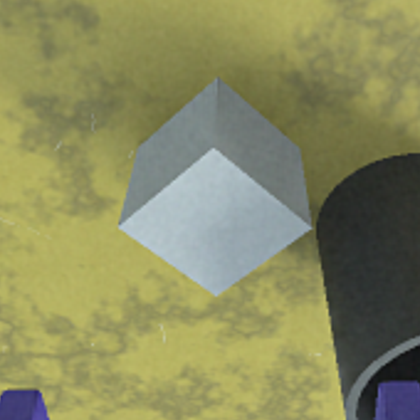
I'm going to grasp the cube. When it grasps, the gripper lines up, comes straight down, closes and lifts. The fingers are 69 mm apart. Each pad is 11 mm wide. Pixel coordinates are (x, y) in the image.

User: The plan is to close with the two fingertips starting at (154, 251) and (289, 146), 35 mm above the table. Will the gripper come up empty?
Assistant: No
